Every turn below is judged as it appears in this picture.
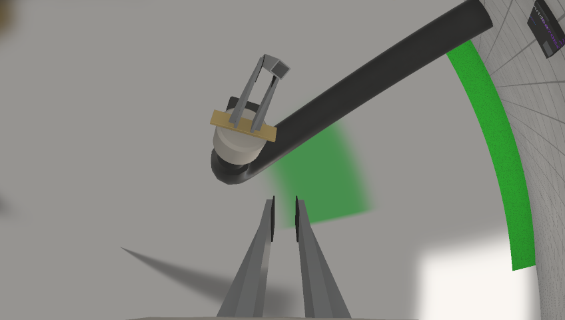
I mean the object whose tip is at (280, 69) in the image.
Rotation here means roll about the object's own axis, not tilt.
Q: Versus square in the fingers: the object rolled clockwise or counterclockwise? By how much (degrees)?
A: 19.9° clockwise
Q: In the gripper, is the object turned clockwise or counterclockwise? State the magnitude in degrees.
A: 19.9° clockwise
